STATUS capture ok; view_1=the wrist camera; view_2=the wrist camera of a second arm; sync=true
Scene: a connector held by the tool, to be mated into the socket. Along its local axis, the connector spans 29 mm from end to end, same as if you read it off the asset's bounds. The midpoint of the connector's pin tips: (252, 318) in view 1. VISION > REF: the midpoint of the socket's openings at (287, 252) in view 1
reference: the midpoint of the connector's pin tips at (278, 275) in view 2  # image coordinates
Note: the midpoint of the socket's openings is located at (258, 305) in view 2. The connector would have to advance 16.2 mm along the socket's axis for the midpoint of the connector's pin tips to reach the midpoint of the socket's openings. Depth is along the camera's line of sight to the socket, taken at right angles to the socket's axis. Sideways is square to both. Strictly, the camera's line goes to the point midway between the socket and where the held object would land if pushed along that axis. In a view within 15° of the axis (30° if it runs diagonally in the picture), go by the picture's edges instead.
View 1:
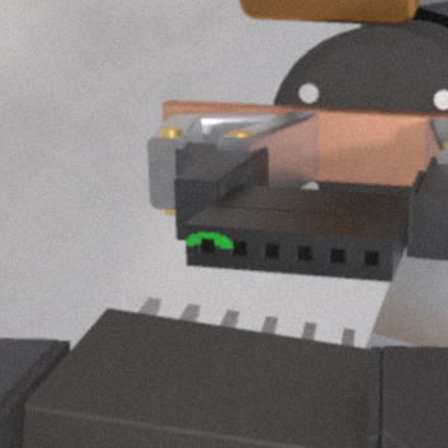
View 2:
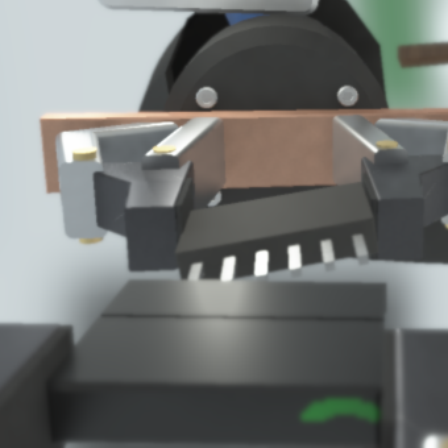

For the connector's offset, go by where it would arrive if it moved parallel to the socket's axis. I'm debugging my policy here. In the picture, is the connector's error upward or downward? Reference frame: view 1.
Downward
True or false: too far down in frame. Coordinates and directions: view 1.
True
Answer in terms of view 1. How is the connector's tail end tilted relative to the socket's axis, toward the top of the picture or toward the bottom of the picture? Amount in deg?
down, 0.2°
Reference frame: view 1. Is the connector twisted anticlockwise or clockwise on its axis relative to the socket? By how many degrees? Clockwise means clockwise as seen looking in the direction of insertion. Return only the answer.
clockwise, 8.4°
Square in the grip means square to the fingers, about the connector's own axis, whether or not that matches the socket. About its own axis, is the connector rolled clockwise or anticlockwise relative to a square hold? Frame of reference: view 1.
clockwise
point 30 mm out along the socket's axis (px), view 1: (210, 347)
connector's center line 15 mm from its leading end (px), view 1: (227, 379)
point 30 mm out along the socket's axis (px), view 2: (291, 223)
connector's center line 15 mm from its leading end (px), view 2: (279, 239)
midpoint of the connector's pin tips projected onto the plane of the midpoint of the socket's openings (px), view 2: (259, 328)
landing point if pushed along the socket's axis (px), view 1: (287, 272)
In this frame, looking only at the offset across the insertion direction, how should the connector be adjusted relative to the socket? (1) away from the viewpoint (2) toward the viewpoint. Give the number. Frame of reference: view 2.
2
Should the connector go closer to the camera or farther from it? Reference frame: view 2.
Closer
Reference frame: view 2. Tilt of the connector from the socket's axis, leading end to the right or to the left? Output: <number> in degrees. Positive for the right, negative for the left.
8.0
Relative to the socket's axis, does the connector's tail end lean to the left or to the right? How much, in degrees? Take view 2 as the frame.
left, 8.0°
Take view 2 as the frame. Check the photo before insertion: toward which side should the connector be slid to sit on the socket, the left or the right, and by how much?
The left, 1 mm
